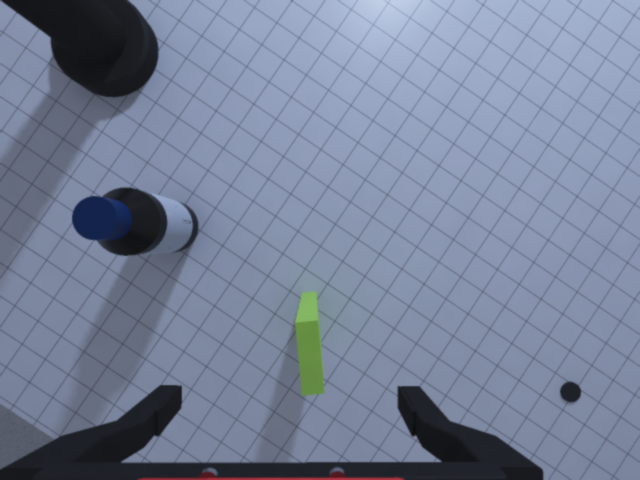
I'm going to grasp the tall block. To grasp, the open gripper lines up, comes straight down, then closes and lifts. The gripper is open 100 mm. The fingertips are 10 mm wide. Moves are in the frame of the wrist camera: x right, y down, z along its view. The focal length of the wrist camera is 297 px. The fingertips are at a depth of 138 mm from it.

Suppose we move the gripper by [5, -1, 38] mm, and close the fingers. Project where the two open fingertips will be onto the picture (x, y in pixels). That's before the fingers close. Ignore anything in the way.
[221, 361] and [389, 362]

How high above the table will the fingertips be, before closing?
117 mm

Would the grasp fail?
Yes.

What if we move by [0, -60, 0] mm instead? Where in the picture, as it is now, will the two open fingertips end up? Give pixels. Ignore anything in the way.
[182, 266] and [397, 269]

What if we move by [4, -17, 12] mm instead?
[200, 350] and [398, 351]

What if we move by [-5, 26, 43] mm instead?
[206, 401] and [370, 402]

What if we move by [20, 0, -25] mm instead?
[203, 431] and [465, 431]
